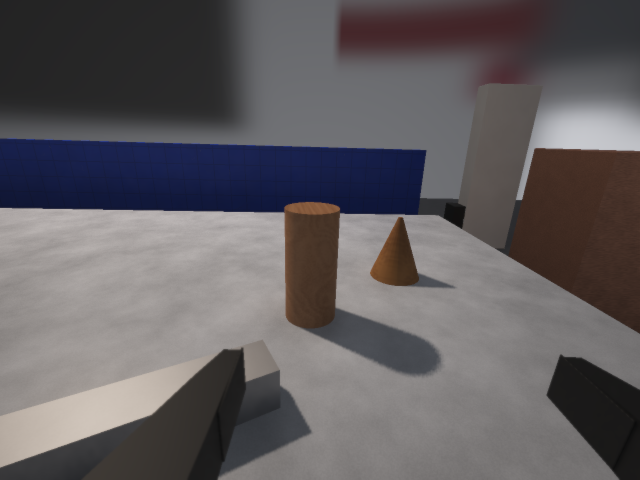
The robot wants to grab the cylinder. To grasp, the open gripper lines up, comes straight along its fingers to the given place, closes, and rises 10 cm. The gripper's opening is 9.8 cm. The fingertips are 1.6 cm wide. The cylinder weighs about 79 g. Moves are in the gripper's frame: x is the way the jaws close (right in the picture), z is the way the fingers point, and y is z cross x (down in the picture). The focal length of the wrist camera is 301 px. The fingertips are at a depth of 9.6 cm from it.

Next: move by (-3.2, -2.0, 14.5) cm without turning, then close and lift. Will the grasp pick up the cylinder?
Yes

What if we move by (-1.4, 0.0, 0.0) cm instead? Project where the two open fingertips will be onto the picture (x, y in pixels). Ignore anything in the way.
(201, 367) and (510, 374)

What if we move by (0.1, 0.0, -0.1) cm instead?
(247, 371) and (559, 378)

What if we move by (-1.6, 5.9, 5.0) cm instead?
(243, 390) and (425, 394)

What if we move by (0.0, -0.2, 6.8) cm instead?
(275, 273) and (460, 277)

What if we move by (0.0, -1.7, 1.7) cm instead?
(253, 294) and (530, 300)

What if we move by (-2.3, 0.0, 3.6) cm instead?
(211, 306) and (438, 311)

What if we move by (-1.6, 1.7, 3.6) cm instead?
(230, 340) and (448, 345)
